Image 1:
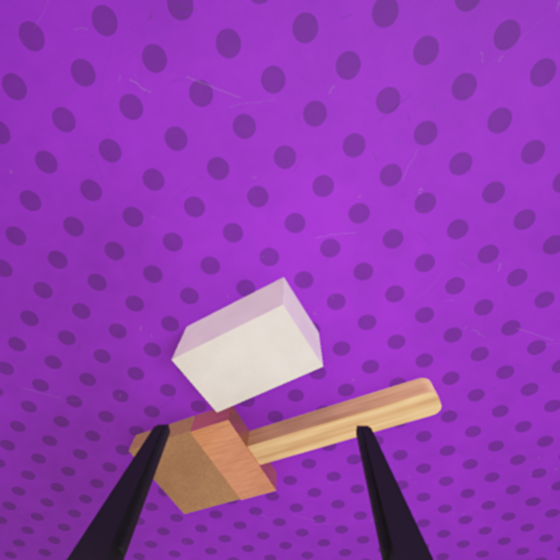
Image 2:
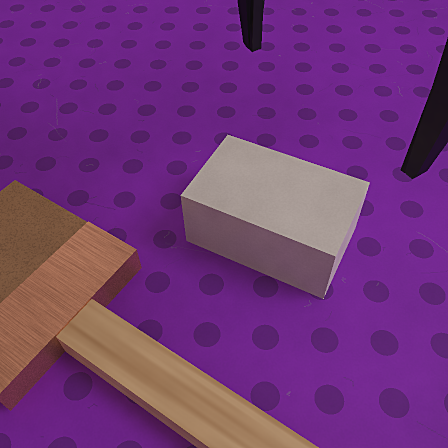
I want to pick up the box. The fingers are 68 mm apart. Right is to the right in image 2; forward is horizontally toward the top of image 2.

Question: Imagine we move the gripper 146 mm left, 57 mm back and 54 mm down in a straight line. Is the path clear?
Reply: Yes
